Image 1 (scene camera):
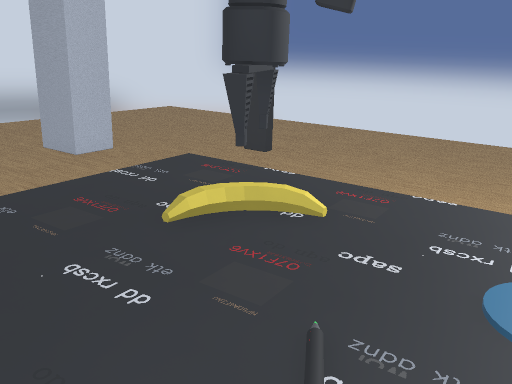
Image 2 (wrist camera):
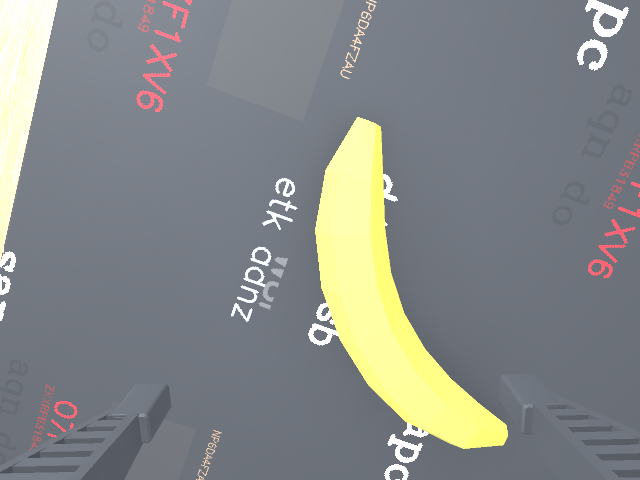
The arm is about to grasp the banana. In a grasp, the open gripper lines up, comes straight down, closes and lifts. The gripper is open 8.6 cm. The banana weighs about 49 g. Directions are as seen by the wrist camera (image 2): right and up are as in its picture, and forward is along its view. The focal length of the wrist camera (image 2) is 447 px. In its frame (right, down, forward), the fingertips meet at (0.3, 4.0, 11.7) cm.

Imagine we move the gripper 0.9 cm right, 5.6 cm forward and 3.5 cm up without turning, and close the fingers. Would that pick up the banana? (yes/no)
yes

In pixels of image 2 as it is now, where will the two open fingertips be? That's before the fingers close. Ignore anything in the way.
(242, 254) and (463, 247)

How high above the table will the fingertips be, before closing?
0.2 cm

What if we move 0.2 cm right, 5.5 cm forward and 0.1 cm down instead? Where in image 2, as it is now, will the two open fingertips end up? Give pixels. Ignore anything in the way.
(223, 349) and (446, 343)

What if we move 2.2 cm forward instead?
(194, 371) and (470, 363)
